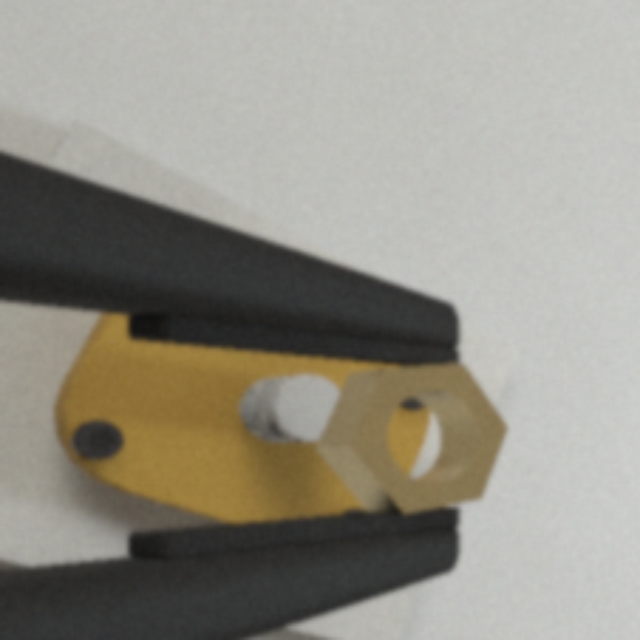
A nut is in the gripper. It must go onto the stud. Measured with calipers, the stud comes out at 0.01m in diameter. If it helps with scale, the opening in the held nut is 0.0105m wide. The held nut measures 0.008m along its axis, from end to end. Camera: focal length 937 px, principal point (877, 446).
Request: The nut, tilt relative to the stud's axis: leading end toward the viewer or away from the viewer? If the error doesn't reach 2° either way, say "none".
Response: Toward
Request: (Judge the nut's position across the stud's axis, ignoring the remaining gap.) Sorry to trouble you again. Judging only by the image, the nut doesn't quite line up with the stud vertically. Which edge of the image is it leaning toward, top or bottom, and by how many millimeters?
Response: Bottom, 4.3 mm
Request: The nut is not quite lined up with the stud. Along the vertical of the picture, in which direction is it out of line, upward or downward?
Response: Downward
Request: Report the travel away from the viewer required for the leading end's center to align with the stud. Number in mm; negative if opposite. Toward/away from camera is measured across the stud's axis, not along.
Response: 2.4
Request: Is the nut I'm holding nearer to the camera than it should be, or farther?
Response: It's nearer than it should be.
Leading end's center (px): (397, 438)
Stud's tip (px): (311, 408)
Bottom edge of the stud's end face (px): (312, 440)
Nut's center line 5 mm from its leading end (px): (419, 437)
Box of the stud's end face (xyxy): [273, 375, 346, 440]
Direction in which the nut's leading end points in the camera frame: [-0.80, 0.02, 0.60]
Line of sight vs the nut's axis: 26°
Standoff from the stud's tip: 36.3 mm
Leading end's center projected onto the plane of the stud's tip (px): (294, 437)
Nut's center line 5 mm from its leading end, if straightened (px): (415, 438)
